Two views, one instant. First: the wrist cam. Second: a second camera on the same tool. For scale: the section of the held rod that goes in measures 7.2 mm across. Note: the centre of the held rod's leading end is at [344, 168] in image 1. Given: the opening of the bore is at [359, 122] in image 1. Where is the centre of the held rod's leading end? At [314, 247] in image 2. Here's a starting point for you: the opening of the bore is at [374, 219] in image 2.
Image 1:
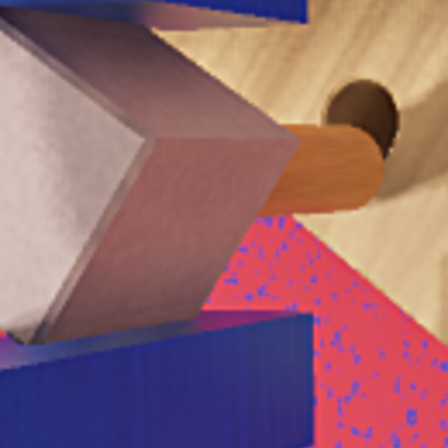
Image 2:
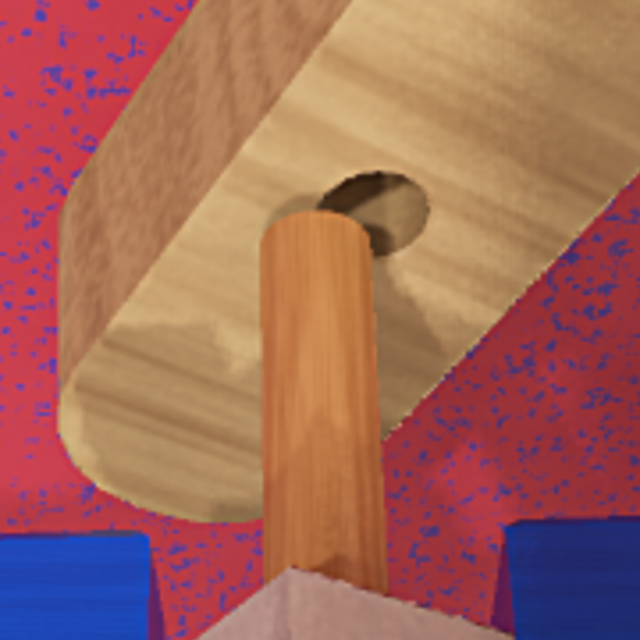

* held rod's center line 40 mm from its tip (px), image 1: [78, 173]
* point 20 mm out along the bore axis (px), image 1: [214, 100]
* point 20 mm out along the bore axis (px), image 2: [413, 444]
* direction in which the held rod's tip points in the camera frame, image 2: [-0.02, -0.84, 0.54]
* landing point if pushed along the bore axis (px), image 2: [311, 224]
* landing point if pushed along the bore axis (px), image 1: [358, 170]
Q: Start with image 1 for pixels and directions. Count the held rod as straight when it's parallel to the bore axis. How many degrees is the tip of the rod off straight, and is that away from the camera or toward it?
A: 9°, away from the camera
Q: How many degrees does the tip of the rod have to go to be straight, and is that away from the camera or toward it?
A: 9°, toward the camera
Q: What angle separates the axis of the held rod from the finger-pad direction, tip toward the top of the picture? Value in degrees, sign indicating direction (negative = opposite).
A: 0
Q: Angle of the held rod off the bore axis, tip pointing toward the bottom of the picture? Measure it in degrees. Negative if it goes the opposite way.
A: -3
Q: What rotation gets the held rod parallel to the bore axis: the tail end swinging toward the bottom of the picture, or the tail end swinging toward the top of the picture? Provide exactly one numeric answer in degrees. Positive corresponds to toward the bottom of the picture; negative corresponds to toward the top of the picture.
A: -3
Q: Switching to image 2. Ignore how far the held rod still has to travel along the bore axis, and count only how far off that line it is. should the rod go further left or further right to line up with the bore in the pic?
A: further right
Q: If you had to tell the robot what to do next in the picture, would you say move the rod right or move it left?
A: I'd say move it right.
